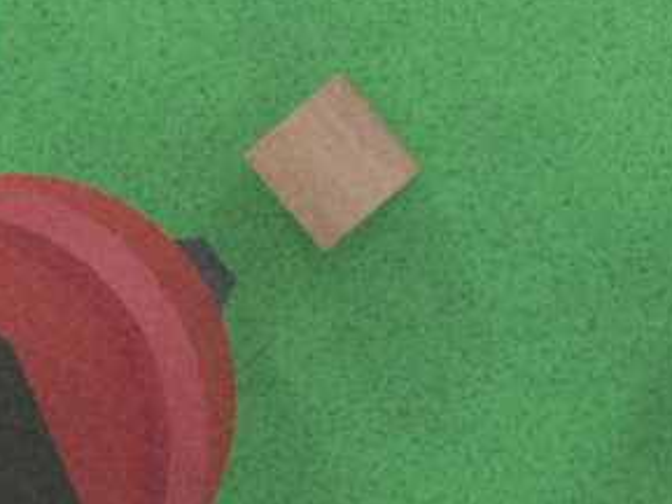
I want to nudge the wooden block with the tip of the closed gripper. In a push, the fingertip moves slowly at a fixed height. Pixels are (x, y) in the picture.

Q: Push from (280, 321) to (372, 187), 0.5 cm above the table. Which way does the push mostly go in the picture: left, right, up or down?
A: up

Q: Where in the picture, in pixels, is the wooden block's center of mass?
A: (336, 160)

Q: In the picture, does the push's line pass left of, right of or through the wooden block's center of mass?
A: Right of it

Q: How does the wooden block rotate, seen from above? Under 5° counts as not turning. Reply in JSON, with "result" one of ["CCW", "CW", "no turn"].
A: {"result": "CCW"}
